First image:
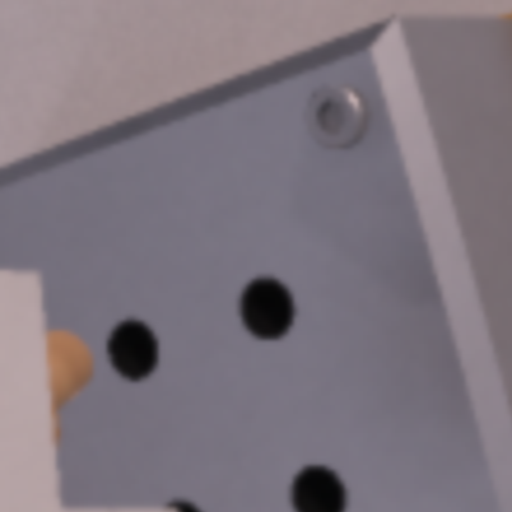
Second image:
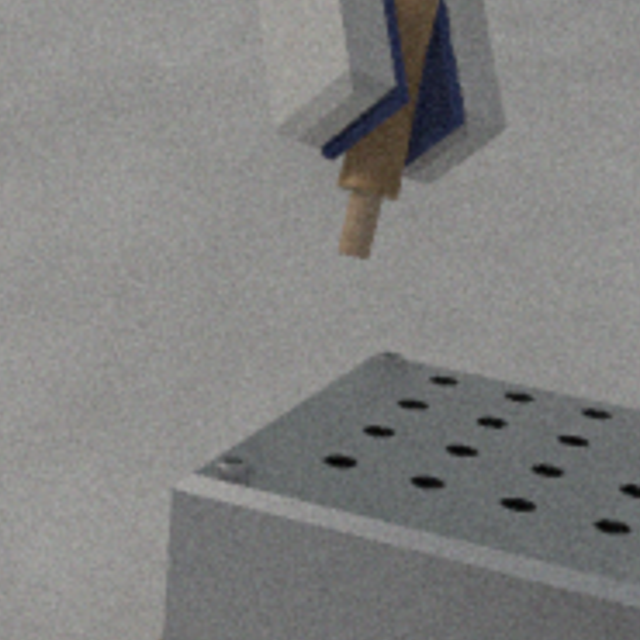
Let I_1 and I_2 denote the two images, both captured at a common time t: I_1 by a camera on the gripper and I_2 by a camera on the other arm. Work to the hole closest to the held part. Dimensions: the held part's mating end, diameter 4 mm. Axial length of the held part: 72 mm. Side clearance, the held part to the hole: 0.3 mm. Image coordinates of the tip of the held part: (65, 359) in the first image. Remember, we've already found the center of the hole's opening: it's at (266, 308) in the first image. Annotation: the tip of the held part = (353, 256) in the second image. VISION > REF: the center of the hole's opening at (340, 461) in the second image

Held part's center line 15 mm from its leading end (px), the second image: (380, 136)
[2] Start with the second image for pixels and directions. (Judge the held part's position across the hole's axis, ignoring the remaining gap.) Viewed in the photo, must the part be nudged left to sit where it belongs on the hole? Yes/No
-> No
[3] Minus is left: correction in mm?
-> 1.0 mm
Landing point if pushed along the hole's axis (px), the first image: (286, 314)
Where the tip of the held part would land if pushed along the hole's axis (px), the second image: (333, 457)
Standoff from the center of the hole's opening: 26.9 mm
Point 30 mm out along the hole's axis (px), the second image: (363, 234)
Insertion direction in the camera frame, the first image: [0.65, -0.14, 0.75]
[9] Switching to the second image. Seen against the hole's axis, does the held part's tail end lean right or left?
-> Right
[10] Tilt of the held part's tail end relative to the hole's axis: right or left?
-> Right
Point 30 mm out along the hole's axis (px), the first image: (14, 357)
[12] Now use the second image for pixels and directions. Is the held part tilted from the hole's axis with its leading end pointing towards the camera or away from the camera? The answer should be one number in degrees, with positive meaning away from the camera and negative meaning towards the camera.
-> -17
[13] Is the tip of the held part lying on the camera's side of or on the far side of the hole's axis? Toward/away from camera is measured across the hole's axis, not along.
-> Far side
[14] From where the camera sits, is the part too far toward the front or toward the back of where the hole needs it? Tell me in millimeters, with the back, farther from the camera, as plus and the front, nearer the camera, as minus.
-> +1.3 mm
